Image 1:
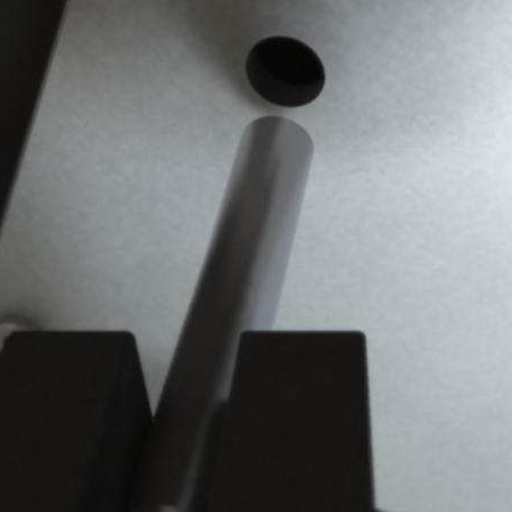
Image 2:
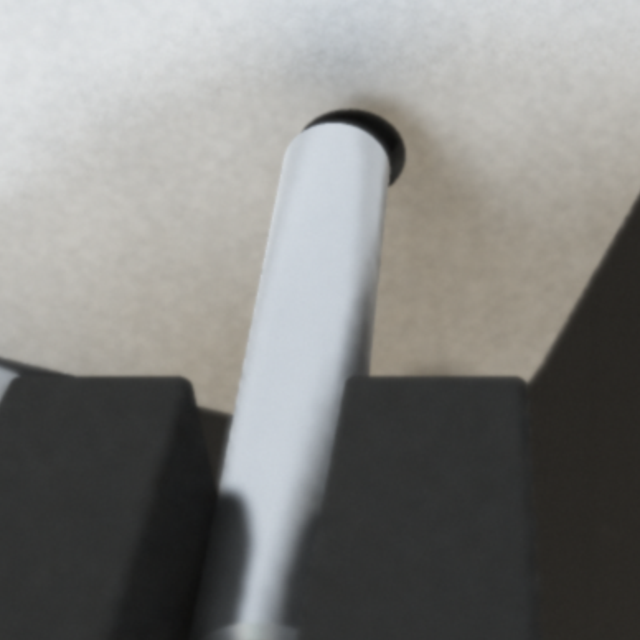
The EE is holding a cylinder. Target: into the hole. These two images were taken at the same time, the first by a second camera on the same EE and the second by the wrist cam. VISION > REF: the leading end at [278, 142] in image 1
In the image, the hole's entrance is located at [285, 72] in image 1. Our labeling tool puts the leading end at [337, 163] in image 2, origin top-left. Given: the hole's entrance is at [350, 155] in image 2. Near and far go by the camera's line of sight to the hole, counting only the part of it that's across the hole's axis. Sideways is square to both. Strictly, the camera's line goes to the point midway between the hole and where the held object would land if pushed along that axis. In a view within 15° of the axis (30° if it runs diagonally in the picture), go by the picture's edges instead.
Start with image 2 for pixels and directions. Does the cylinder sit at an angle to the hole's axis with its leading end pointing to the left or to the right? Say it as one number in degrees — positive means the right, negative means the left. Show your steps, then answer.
Leading end at [337, 163]
30 mm back along its center line: [287, 504]
If it were straight, that would be at [327, 524]
The difference has a component of 40.5 px to the left
At about 21.61 px/mm, that's 40.5 / 21.61 = 1.9 mm
Its tail end leans asin(1.9 / 30) = 4° that way, so its leading end points to the right
Final answer: 4
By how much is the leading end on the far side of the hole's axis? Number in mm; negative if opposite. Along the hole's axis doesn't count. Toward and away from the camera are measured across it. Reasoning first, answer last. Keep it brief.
Image 2: leading end at [337, 163], hole at [350, 155]
Image 1: leading end at [278, 142], hole at [285, 72]
Let g be the gap along the axis, d the offset away from image 2's camera, and s the offset to the right in image 2
s ≈ -0.8 mm
In image 2 it looks 0.5 mm out along the axis: 0.57 g + 0.82 d + 0.01 s = 0.5
In image 1 it looks 5.8 mm out along the axis: 0.54 g - 0.8 d + 0.25 s = 5.8
Solving: g = 5.9 mm, d = -3.5 mm
Final answer: -3.5
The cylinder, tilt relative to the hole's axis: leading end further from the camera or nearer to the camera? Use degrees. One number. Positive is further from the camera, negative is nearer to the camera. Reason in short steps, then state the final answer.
Leading end at [337, 163]
30 mm back along its center line: [287, 504]
If it were straight, that would be at [327, 524]
The difference has a component of 19.3 px nearer to the camera
At about 14.67 px/mm, that's 19.3 / 14.67 = 1.3 mm
Its tail end leans asin(1.3 / 30) = 2° that way, so its leading end points further from the camera
Final answer: 2
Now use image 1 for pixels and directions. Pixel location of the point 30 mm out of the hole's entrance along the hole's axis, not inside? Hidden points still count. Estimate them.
[191, 292]
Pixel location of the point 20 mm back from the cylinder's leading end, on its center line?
[234, 304]
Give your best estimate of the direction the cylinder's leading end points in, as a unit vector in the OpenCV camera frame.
[0.06, -0.67, 0.74]
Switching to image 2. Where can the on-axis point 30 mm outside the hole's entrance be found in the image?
[345, 485]
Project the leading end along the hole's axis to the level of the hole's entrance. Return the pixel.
[338, 110]
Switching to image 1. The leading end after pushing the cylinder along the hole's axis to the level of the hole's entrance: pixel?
[292, 106]
